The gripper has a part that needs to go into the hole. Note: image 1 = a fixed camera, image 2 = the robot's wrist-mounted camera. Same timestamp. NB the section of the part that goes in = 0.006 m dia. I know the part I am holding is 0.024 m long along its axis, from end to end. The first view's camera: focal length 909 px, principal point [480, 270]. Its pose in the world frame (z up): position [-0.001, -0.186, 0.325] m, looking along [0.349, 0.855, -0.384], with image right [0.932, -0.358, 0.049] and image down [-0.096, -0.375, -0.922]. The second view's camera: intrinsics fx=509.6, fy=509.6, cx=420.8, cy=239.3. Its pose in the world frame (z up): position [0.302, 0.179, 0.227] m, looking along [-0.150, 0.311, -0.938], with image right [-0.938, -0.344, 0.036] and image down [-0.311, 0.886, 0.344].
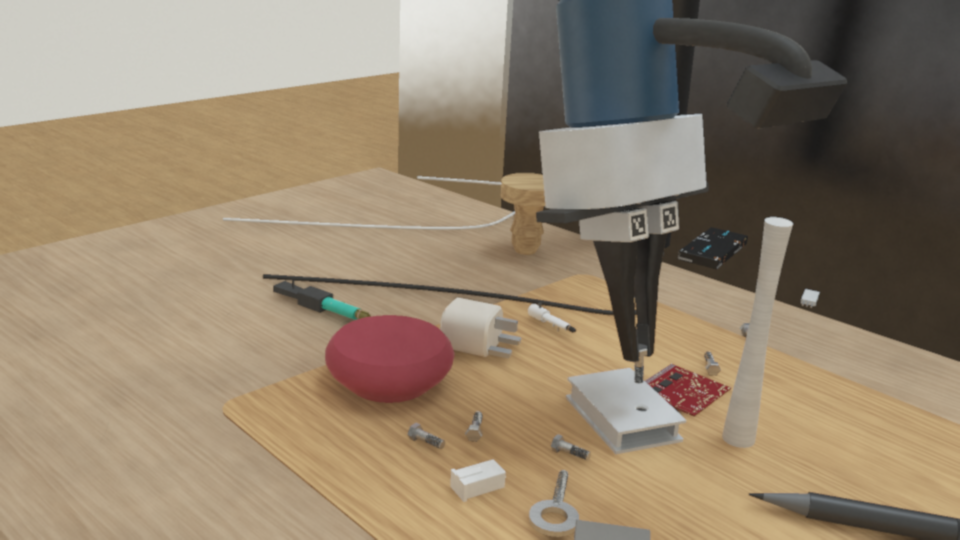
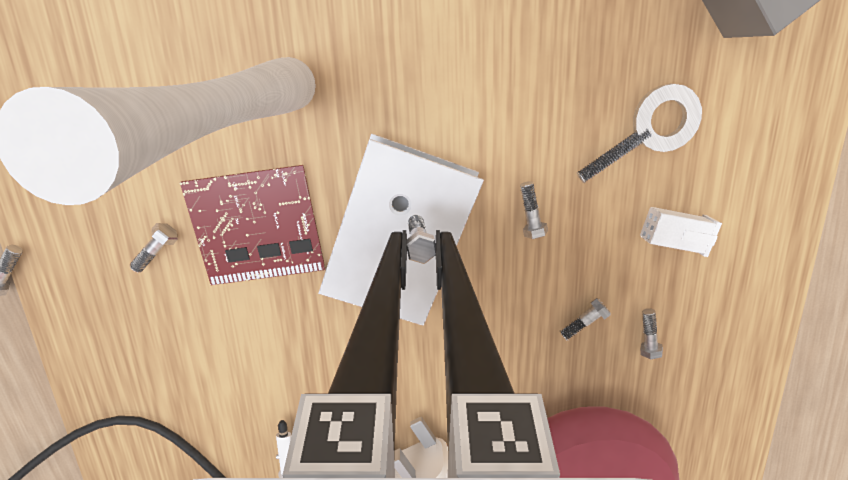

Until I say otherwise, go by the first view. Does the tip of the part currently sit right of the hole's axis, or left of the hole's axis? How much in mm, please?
left, 3.7 mm

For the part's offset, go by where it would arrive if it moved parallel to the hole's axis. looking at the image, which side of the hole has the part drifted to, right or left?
left

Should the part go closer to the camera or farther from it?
Farther

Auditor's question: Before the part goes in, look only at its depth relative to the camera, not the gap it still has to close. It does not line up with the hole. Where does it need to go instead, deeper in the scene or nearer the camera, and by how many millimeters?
Deeper in the scene, 4.3 mm

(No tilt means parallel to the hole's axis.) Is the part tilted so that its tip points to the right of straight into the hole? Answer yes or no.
yes

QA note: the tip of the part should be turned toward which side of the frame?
Left

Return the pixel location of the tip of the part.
[638, 381]

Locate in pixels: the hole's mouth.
[641, 407]

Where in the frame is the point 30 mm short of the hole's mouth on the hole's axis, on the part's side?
[647, 365]

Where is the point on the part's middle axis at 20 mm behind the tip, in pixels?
[639, 352]

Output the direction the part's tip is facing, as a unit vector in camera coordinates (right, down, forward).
[0.05, 0.93, 0.36]

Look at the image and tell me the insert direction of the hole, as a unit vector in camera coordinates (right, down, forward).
[-0.05, 0.92, 0.38]

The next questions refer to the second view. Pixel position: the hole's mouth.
[400, 204]

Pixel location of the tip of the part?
[415, 221]

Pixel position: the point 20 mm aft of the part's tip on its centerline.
[420, 245]

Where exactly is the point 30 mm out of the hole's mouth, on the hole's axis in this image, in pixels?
[400, 229]

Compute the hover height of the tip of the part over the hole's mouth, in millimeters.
20.3 mm

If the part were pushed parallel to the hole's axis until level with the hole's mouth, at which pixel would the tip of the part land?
[414, 206]

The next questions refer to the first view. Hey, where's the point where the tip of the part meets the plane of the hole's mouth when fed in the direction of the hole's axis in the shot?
[635, 410]

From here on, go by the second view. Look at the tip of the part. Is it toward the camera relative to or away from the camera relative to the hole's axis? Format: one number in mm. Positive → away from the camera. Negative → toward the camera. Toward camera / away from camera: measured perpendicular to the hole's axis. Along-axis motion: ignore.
0.7

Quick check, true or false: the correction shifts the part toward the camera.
True
